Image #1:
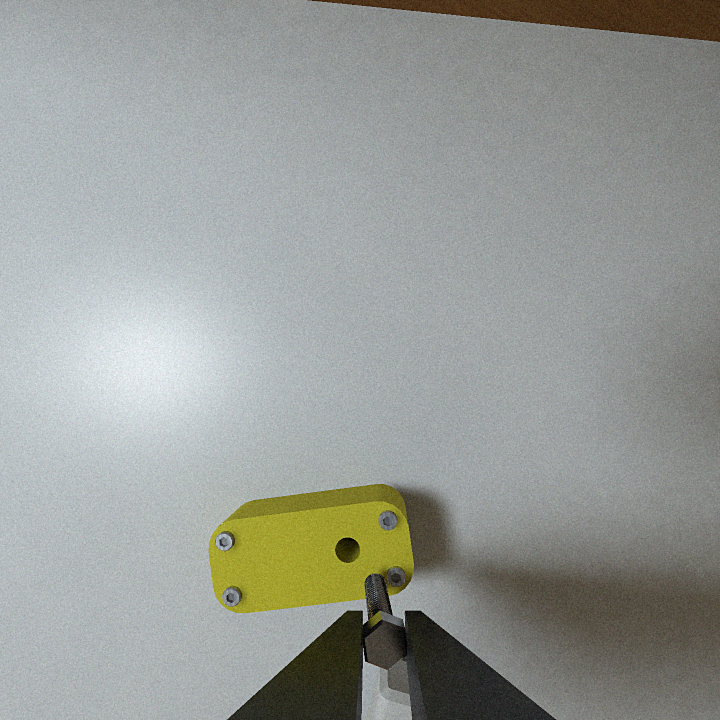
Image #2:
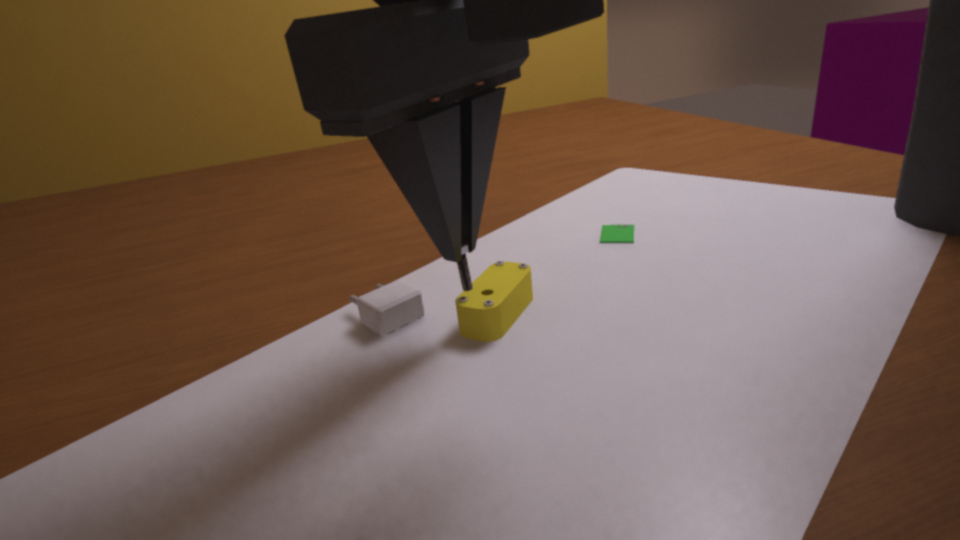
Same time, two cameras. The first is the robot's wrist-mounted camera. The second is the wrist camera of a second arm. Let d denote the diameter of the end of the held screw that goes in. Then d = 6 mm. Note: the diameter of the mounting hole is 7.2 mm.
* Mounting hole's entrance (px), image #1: x=347, y=550
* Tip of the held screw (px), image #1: x=374, y=583
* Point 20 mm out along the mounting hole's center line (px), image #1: x=340, y=582
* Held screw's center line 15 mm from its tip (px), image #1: x=379, y=613
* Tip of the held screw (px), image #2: x=467, y=288
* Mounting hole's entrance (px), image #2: x=487, y=292
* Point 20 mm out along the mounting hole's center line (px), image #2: x=483, y=259
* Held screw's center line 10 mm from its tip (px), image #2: x=464, y=273
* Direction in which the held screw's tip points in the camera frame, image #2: [0.17, 0.85, 0.49]
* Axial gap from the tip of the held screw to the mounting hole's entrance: 5 mm
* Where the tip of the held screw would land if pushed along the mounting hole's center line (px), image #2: x=468, y=296
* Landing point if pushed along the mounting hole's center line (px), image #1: x=375, y=576

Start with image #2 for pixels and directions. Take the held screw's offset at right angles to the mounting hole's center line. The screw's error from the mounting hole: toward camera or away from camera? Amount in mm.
Toward camera, 2 mm.

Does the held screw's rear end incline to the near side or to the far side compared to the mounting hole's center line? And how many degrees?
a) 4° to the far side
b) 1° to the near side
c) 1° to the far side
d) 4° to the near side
d

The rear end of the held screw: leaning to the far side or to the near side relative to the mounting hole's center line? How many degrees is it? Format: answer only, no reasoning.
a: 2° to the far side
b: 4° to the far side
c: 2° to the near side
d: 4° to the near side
d

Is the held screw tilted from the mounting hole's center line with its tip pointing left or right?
Right
